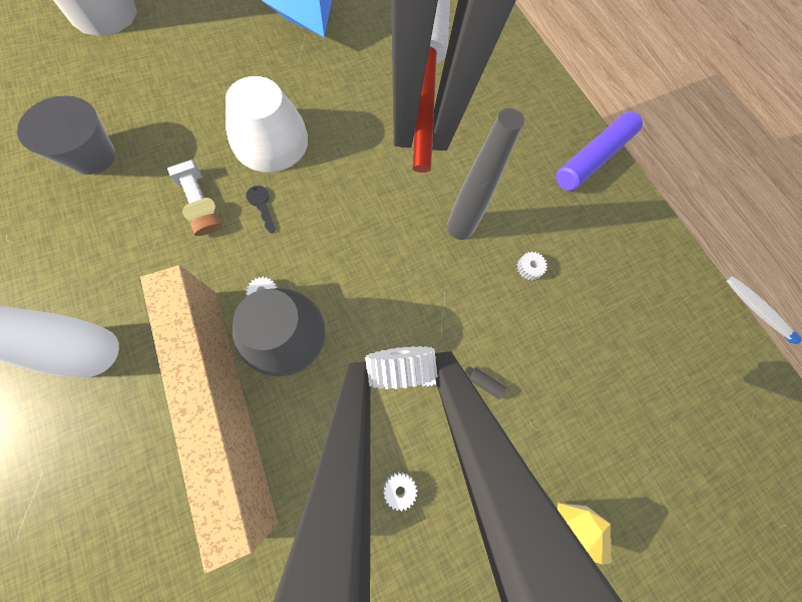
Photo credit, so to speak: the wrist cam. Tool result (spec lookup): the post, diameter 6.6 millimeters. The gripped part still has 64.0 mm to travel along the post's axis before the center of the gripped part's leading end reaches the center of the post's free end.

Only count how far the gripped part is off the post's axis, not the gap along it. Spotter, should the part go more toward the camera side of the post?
No

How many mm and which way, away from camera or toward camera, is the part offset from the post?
4.5 mm toward the camera.

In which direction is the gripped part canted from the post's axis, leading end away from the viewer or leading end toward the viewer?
Toward

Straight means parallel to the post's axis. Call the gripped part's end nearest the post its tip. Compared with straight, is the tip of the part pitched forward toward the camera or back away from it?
The tip is pitched forward toward the camera.

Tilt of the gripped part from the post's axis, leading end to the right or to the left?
Left

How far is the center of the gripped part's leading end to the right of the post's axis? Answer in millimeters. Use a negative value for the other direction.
-4.3

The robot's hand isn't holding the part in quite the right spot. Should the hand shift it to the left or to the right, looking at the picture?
It should shift it to the right.
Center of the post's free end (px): [421, 168]
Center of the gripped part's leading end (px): [399, 352]
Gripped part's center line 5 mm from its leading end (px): [401, 367]
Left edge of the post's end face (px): [412, 168]
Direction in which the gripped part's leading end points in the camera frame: [-0.11, -0.99, -0.02]
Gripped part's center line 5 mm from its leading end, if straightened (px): [399, 367]
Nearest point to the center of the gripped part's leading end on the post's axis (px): [412, 351]
